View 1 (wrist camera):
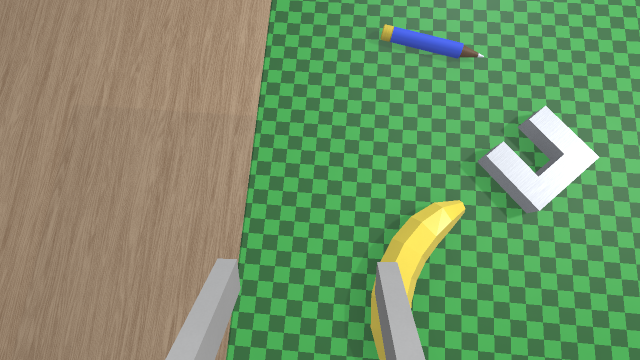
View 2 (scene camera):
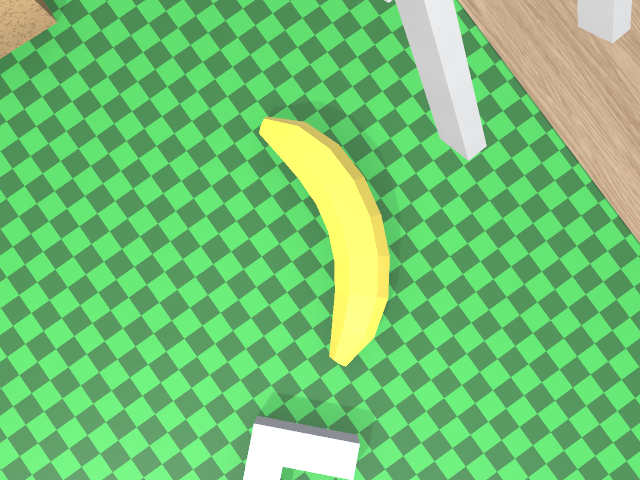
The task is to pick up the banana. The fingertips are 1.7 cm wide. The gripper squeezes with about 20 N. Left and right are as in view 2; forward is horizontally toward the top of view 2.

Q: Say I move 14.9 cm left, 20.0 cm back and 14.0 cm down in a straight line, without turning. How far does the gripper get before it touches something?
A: All the way
